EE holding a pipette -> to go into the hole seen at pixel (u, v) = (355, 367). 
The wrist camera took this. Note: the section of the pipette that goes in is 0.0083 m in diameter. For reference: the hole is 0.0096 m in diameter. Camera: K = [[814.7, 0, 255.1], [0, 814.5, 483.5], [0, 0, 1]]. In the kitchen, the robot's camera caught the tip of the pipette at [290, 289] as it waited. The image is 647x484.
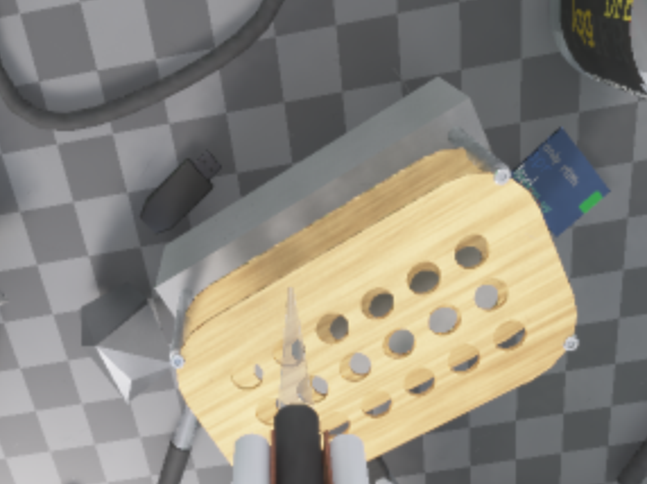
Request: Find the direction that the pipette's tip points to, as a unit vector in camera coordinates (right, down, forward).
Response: [0.01, -0.71, 0.71]

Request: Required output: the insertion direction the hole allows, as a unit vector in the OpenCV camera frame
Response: [-0.02, -0.55, 0.83]

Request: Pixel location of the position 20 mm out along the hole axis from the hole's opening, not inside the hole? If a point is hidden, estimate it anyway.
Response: [364, 399]

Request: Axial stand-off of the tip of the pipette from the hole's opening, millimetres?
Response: 10.7 mm

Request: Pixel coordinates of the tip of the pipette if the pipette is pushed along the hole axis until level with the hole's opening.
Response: [288, 275]

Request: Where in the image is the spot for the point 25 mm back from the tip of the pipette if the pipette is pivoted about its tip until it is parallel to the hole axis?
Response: [296, 327]

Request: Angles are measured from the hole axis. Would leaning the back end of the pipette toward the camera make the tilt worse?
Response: No

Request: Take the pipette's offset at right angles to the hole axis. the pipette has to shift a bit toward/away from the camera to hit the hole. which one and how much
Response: away, 31.7 mm

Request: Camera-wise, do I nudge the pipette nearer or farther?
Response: farther

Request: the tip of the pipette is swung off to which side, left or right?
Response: right

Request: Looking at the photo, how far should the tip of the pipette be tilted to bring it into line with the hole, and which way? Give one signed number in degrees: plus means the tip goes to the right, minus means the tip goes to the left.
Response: -4.3°
